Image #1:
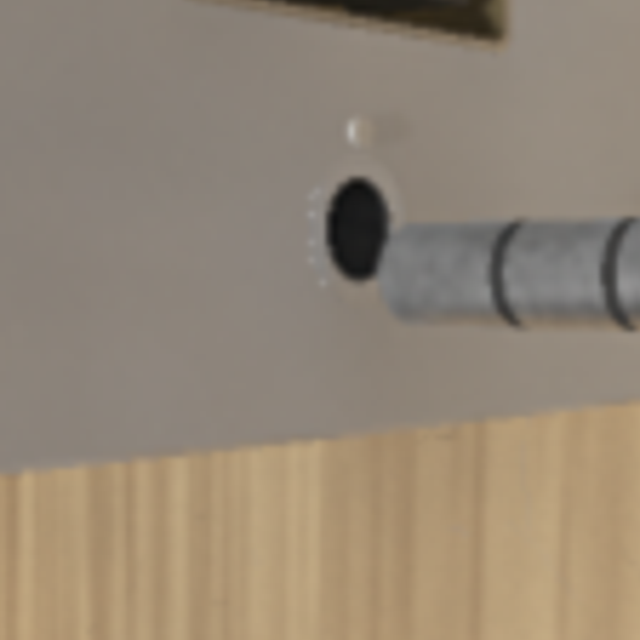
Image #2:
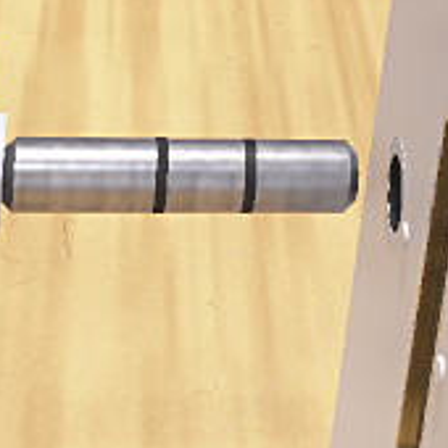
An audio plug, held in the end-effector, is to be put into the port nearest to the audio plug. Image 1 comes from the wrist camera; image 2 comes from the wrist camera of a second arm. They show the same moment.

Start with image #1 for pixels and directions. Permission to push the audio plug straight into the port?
No. Shift the audio plug 0.0028 m up in the image. Then push it straight in.
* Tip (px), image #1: (400, 274)
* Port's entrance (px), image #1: (359, 229)
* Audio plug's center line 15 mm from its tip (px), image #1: (607, 274)
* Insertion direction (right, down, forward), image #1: [-0.79, 0.00, 0.61]
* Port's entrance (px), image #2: (395, 193)
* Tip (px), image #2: (354, 176)
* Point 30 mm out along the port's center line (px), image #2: (41, 192)
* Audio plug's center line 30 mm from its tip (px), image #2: (2, 174)
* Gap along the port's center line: 0.0032 m
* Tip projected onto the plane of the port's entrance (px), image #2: (390, 176)
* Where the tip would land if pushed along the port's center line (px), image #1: (360, 274)
